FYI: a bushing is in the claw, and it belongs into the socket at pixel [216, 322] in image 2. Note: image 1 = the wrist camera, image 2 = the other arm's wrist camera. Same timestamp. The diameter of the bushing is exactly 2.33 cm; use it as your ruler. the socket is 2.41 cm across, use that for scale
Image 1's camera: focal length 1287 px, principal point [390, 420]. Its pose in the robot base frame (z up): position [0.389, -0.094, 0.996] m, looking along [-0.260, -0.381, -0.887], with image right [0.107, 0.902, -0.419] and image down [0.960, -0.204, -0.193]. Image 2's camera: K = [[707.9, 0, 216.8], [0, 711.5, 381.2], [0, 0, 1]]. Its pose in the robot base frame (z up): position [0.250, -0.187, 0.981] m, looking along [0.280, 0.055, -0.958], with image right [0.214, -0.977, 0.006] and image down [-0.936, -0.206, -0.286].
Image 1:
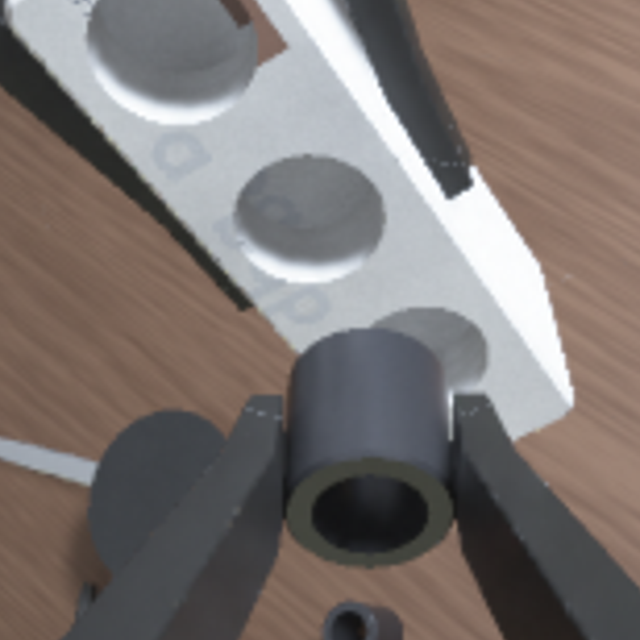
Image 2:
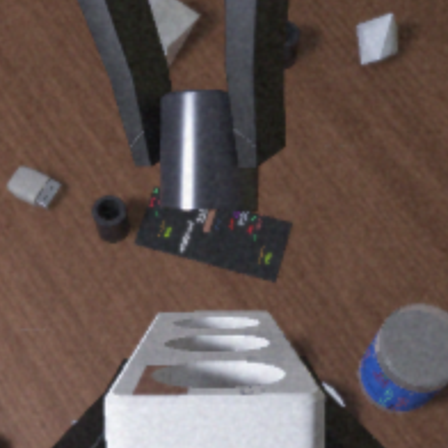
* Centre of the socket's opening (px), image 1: [420, 360]
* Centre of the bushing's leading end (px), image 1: [367, 388]
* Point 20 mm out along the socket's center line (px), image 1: [431, 440]
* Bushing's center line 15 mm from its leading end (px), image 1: [368, 462]
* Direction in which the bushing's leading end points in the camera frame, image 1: [-0.03, -0.69, 0.72]
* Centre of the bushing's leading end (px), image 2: [208, 209]
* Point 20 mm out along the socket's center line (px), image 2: [215, 249]
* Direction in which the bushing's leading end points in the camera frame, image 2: [-0.03, 0.97, 0.22]
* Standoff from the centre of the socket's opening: 30.0 mm
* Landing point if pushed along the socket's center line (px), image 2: [210, 335]
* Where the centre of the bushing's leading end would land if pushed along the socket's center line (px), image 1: [356, 266]
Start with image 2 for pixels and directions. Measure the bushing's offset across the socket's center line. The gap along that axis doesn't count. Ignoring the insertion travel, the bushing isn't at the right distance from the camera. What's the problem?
It's too close to the camera.
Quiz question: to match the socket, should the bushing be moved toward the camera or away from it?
Away from it
